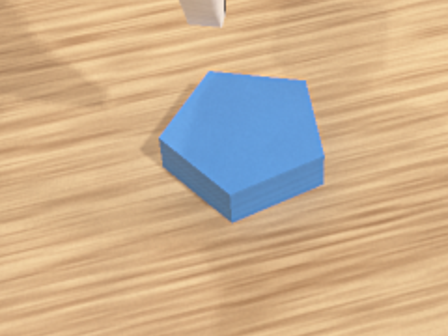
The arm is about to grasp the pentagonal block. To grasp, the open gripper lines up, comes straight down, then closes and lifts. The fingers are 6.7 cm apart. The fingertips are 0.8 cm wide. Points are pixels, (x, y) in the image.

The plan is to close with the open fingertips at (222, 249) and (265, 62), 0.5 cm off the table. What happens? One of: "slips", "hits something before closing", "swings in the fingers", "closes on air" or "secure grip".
secure grip
